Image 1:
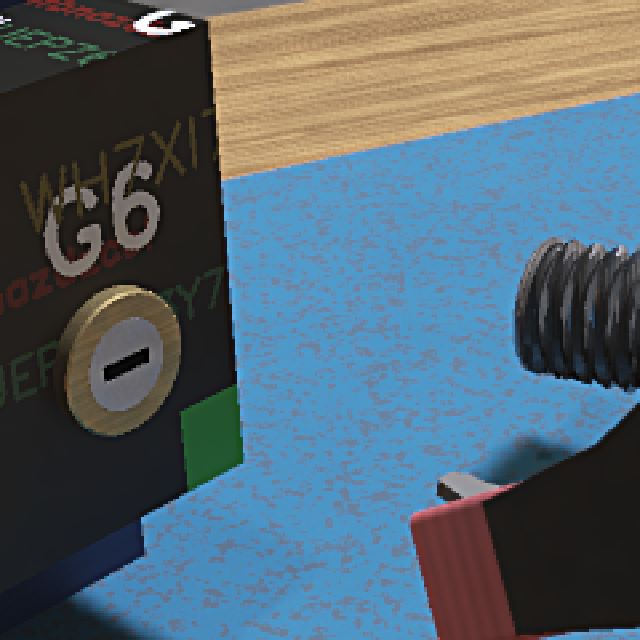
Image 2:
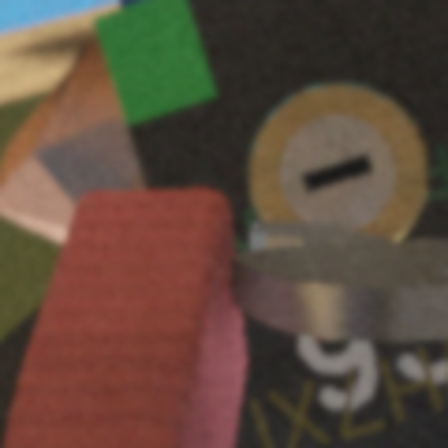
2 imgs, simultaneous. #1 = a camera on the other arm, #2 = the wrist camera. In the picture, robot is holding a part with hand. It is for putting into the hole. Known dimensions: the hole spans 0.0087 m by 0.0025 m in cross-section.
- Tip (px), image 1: (456, 480)
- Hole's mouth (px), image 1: (126, 364)
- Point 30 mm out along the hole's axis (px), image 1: (272, 427)
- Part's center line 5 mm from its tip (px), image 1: (474, 492)
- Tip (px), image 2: (267, 233)
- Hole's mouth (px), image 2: (337, 173)
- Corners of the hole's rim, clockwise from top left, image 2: (300, 174), (368, 152), (374, 172), (307, 193)
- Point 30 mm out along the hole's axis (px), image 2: (310, 180)
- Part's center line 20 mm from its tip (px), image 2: (353, 260)
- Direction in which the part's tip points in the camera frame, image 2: [-0.33, -0.04, 0.94]
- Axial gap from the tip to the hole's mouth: 62 mm
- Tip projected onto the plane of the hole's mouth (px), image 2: (337, 201)
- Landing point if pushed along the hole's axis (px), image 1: (129, 341)
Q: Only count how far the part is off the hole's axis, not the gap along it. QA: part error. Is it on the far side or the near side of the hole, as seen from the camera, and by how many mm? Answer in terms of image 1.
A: Near side, 1 mm
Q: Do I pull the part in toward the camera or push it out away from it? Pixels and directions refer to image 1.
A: Push it out away from the camera, 1 mm.
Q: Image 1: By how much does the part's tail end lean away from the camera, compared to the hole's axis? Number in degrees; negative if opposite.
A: -24
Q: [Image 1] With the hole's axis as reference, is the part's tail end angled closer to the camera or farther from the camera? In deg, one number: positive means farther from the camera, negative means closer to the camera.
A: -24
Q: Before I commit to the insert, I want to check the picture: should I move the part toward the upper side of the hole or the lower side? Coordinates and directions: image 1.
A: Move it toward the lower side in the picture.
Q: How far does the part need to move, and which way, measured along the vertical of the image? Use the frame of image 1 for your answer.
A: 3 mm toward the bottom
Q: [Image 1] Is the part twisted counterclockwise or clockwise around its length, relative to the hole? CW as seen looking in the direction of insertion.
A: Clockwise
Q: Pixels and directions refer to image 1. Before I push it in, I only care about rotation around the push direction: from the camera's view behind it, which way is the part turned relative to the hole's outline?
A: Clockwise
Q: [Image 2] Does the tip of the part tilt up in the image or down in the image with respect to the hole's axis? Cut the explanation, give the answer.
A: Up
